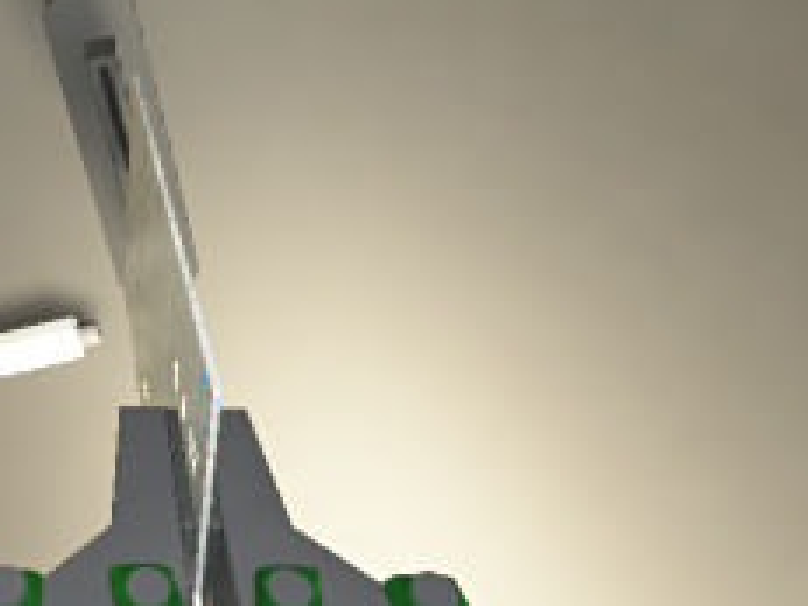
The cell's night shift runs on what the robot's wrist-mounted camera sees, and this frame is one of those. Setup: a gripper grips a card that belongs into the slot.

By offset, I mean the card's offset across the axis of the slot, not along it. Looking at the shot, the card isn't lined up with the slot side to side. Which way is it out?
Left
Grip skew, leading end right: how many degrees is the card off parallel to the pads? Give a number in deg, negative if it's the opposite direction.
-2
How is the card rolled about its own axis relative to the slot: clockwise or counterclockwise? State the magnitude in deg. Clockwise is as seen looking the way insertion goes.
15° clockwise
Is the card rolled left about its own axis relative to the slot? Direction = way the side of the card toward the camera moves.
No
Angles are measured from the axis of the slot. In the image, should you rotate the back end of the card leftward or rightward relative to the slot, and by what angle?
Leftward, 2°
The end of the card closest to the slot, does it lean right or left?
It leans left.
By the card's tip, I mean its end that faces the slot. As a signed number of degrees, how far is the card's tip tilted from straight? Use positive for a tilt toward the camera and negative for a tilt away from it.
+3°
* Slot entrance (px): (134, 184)
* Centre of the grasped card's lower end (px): (129, 189)
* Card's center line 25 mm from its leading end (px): (143, 261)
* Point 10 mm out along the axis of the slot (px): (138, 208)
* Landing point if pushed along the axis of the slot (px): (129, 184)
